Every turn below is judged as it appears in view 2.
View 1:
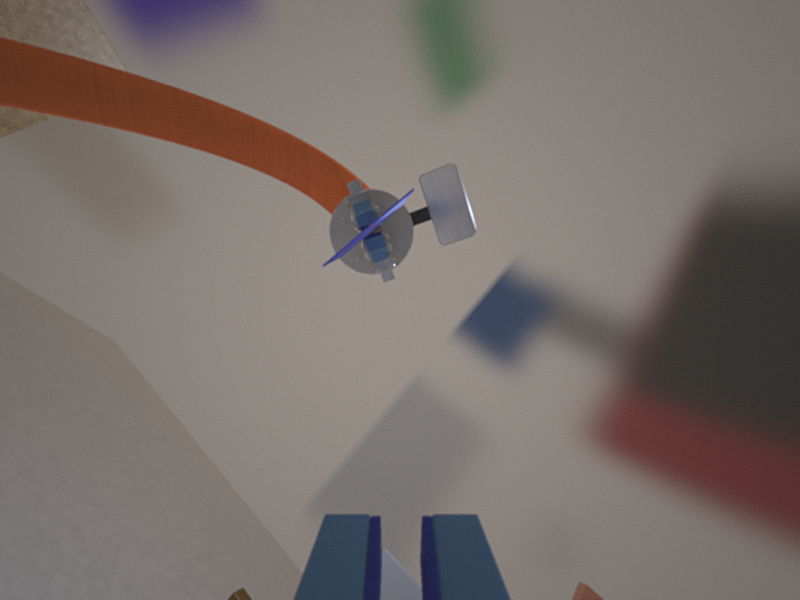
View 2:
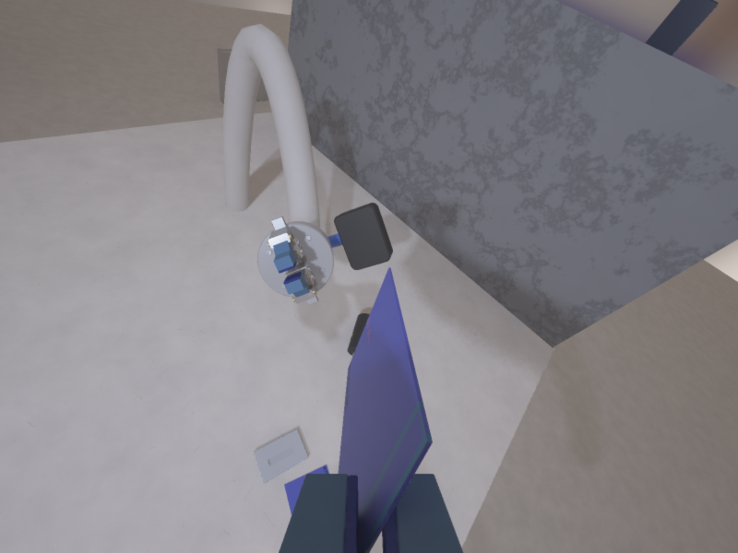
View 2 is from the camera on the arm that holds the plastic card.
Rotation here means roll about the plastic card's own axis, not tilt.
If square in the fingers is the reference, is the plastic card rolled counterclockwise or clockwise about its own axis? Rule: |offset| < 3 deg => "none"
clockwise
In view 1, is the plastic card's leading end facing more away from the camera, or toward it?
toward
